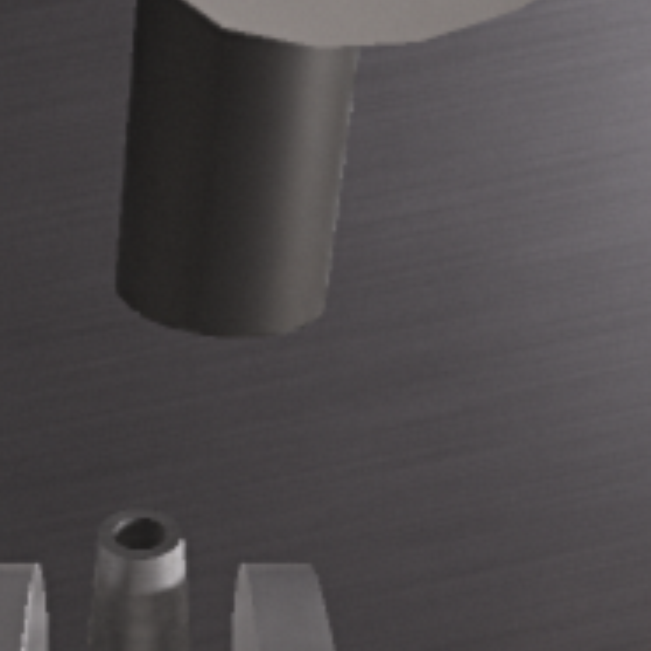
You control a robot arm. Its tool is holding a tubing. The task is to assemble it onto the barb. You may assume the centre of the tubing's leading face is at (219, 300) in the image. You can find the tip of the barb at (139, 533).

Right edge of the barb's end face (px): (182, 534)
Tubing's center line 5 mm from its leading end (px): (233, 163)
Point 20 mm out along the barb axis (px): (139, 47)
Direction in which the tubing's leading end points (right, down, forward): [-0.08, 0.92, 0.39]
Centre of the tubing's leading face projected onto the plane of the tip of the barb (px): (211, 554)
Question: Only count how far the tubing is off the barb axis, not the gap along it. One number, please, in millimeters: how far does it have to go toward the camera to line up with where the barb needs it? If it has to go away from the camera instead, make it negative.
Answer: -1.2 mm
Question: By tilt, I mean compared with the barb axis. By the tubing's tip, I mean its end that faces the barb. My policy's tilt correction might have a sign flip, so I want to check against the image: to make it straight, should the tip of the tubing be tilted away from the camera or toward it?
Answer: The tip should be tilted away from the camera.
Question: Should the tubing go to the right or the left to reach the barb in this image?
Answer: The left
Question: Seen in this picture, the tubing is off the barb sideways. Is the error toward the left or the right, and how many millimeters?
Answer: Toward the right, 2.8 mm
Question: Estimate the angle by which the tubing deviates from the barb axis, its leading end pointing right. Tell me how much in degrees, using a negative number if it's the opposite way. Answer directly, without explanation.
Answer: -4
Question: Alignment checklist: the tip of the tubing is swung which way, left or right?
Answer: left
